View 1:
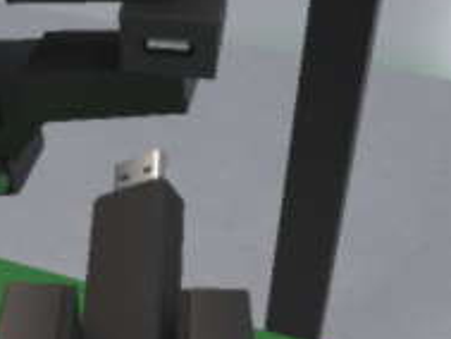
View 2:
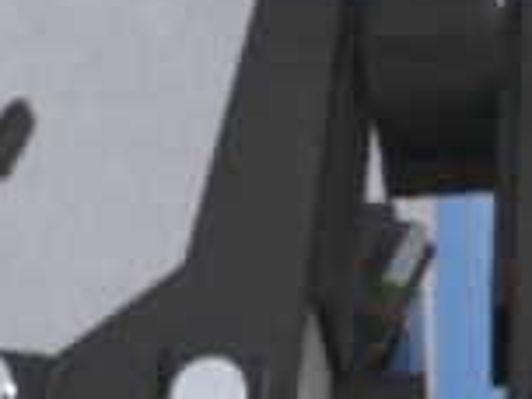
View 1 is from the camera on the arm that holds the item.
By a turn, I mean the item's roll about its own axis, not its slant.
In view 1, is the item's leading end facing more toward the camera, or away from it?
Away
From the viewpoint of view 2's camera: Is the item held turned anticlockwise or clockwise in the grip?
Clockwise
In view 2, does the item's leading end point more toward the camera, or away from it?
Toward
